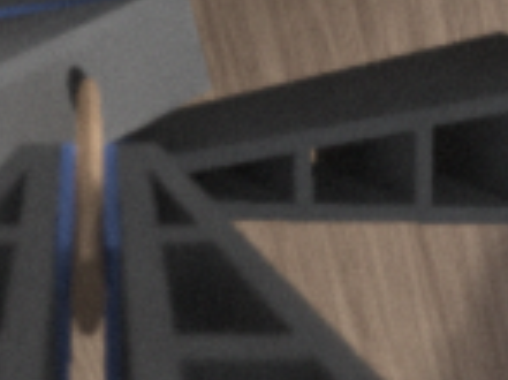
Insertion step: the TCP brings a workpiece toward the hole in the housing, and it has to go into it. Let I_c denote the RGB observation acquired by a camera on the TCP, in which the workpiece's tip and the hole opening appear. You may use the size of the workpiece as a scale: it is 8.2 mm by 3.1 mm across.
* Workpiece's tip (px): [89, 107]
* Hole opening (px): [81, 95]
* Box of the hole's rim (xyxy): [67, 65, 95, 125]
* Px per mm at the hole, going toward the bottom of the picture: 7.5
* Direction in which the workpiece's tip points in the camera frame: [-0.02, -0.42, 0.91]
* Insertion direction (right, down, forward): [-0.54, -0.23, 0.81]
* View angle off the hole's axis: 32°
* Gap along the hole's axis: 3 mm
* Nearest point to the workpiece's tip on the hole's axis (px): [91, 98]
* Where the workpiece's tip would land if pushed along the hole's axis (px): [79, 104]
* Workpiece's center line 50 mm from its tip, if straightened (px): [354, 188]
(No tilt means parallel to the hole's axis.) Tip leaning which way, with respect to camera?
Away from the camera.
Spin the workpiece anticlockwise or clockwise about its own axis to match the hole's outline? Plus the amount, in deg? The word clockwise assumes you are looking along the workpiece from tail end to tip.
Anticlockwise, 17°
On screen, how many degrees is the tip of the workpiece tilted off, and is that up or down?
19°, up
